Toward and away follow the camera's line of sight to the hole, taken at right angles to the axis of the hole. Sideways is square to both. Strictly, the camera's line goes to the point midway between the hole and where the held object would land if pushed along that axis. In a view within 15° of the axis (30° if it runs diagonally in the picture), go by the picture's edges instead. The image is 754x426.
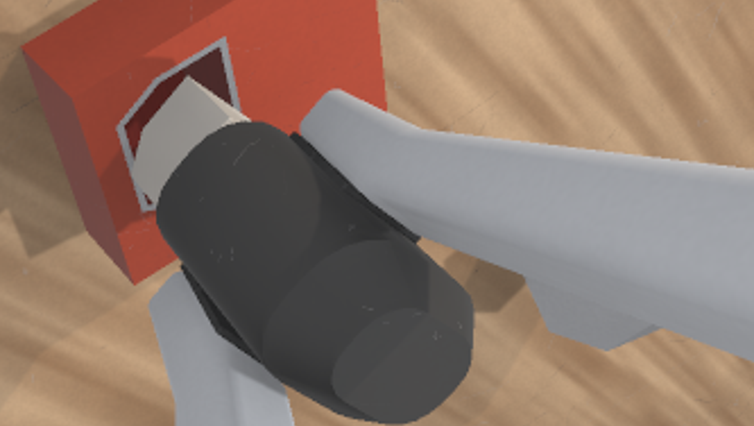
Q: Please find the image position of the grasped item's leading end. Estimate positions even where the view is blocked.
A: (205, 157)

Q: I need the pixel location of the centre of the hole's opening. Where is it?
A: (184, 136)

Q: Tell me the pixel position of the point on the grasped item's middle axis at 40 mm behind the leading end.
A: (376, 340)

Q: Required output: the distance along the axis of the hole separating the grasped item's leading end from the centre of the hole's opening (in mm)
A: 3.5 mm

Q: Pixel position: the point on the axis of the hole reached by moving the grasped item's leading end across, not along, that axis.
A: (199, 151)

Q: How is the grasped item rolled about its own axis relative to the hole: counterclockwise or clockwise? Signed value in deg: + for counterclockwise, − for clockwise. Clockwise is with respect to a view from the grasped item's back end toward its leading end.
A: 29

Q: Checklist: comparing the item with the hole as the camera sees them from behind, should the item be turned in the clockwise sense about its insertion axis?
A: Yes

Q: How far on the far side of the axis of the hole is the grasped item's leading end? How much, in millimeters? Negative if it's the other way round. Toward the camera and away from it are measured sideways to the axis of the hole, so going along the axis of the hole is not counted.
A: 1.7

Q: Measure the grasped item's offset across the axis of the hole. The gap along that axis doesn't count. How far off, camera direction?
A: 1.7 mm too far from the camera.

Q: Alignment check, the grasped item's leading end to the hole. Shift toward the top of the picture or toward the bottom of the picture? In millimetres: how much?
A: 0.0 mm

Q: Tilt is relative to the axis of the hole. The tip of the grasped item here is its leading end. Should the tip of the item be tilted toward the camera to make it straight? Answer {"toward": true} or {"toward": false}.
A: {"toward": true}

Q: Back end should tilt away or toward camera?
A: away

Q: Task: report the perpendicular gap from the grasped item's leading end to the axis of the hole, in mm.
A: 1.7 mm
